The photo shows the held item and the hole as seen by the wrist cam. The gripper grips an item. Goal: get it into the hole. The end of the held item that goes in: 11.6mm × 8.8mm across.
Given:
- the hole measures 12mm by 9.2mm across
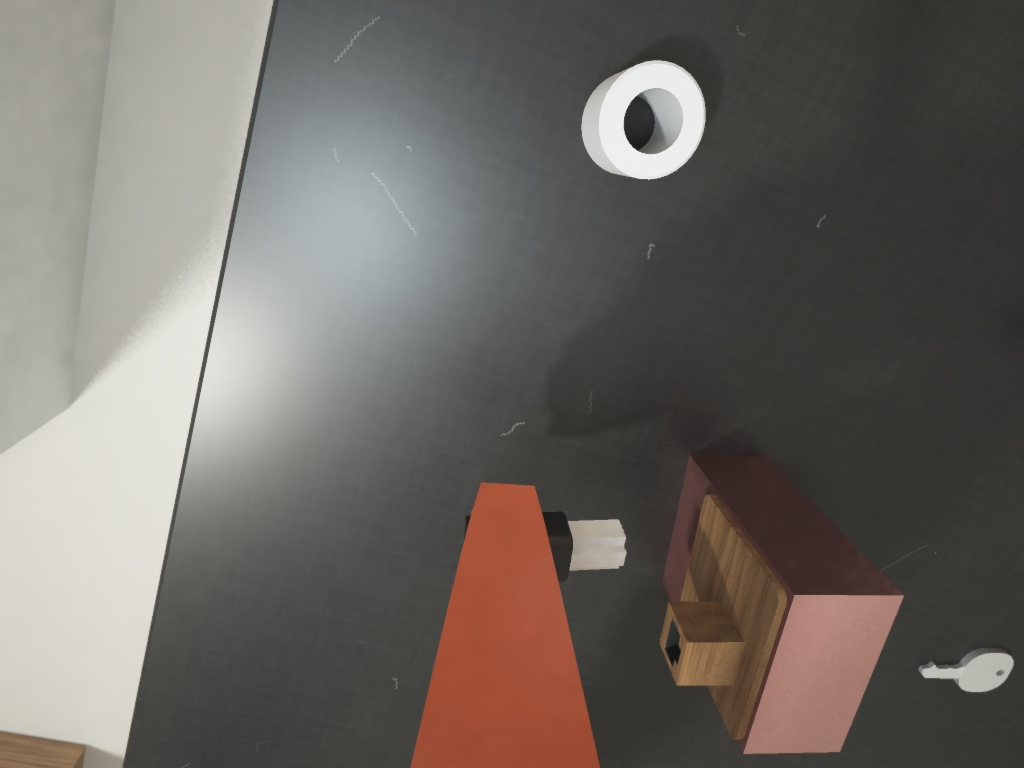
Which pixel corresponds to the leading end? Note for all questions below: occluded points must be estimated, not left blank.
[619, 543]

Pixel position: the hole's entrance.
[672, 642]

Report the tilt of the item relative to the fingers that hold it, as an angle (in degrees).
82

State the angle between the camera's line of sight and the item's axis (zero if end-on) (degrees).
72

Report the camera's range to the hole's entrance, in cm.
20.1 cm

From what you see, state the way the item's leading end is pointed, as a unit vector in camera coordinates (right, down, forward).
[0.99, 0.00, 0.14]

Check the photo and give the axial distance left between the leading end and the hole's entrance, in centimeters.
2.24

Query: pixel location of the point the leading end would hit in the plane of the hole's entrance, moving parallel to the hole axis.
[698, 545]

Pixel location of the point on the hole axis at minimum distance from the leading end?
[599, 642]

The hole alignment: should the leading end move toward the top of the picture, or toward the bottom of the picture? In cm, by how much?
2.65 cm down

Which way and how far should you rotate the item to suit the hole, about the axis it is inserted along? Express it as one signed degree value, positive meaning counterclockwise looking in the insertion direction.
+8°

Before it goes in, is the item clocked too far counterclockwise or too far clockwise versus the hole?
clockwise

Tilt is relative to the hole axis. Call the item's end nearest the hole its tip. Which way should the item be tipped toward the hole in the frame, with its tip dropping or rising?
dropping

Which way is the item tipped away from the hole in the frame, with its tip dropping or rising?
rising

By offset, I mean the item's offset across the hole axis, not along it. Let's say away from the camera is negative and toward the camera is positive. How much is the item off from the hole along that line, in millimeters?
+25.6 mm

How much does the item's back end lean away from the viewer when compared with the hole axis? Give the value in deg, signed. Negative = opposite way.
-2

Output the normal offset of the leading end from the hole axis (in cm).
3.69
